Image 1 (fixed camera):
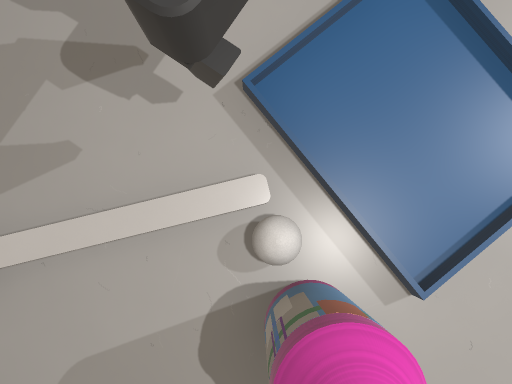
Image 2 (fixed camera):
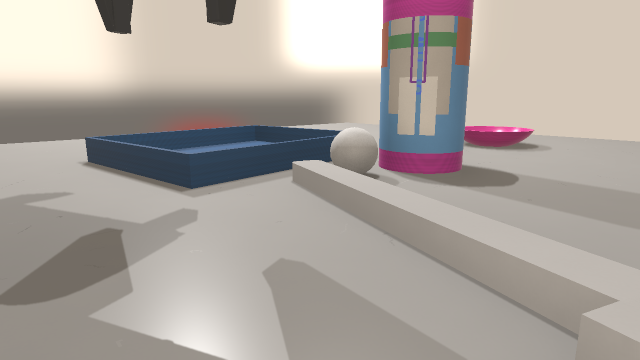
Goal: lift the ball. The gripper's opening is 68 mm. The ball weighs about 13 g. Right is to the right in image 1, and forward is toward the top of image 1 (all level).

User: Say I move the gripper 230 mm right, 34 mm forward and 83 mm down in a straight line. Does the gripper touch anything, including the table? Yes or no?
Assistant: Yes
